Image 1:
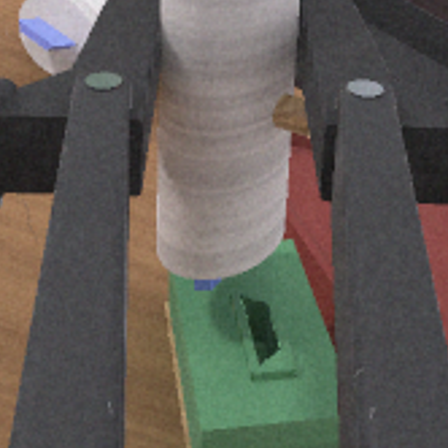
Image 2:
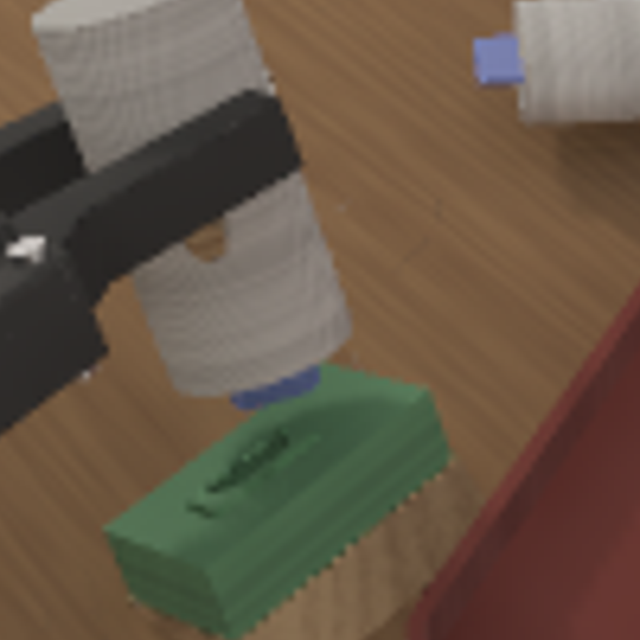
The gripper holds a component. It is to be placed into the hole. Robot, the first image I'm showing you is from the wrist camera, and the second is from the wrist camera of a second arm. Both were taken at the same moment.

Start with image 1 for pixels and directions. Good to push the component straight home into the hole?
No. Roll the component 39 deg counterclockwise, as seen from its rear end. Move the component 7.4 mm right and 10.1 mm closer to the camera. Then slide it straight in.
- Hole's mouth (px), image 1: (261, 326)
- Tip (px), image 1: (220, 272)
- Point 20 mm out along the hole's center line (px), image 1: (267, 220)
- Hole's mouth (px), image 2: (251, 463)
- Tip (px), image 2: (278, 398)
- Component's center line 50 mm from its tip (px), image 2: (166, 93)
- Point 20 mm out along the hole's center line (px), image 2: (205, 344)
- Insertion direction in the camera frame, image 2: [0.29, 0.87, 0.40]
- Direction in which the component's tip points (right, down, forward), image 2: [0.28, 0.87, 0.40]
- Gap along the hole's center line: 2.6 mm
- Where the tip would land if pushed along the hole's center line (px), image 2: (284, 412)
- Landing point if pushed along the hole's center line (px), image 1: (219, 285)
